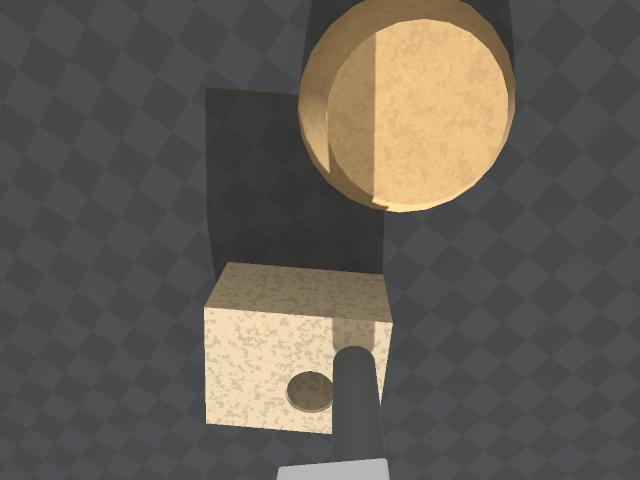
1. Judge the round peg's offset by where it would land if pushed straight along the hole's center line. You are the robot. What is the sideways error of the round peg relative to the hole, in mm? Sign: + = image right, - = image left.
+9.7 mm
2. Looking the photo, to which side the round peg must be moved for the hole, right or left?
Left
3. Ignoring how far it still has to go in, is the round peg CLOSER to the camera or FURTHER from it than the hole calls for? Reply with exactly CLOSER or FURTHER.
CLOSER
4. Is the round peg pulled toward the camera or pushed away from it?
pulled
